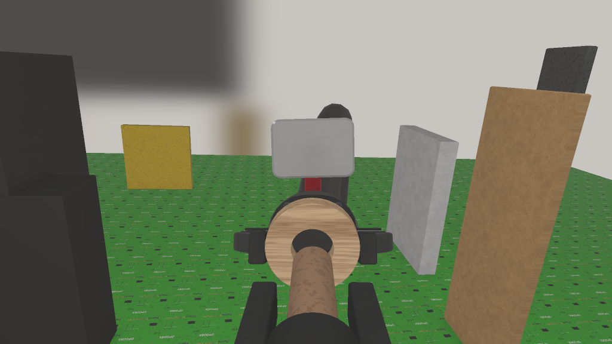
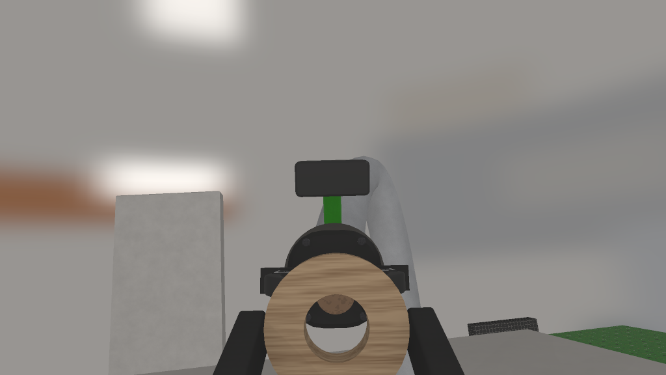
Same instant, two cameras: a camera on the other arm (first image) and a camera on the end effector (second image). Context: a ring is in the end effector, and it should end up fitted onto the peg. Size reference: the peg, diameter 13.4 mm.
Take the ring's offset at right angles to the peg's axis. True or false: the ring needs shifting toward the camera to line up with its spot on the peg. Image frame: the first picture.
True
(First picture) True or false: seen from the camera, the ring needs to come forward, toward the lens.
True
